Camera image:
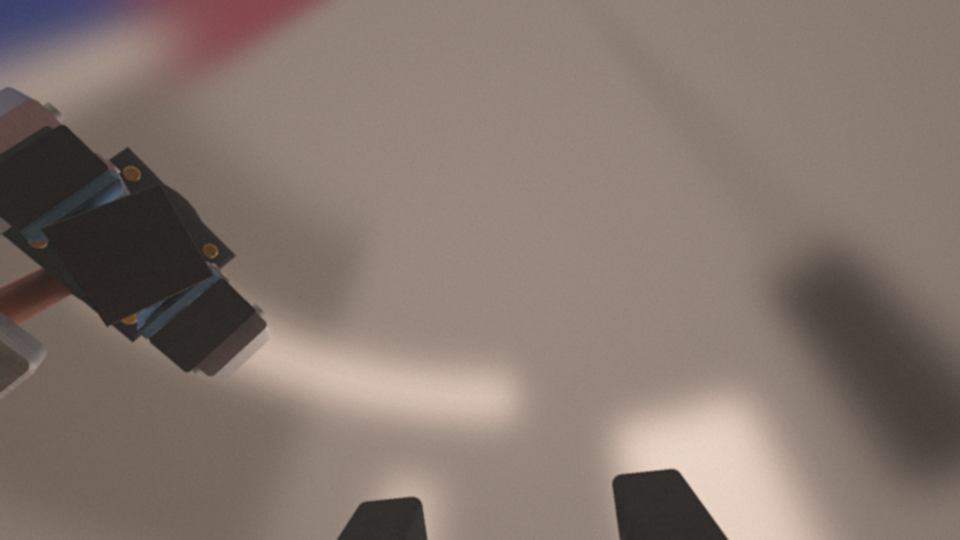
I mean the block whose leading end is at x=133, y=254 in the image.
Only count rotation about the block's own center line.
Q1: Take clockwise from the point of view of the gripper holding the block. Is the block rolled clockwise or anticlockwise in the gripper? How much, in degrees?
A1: anticlockwise, 15.3°
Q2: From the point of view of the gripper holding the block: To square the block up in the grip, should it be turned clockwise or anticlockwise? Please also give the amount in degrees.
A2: clockwise, 15.3°
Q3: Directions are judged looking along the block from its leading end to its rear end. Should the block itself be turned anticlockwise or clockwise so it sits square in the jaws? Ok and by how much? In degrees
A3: anticlockwise, 15.3°
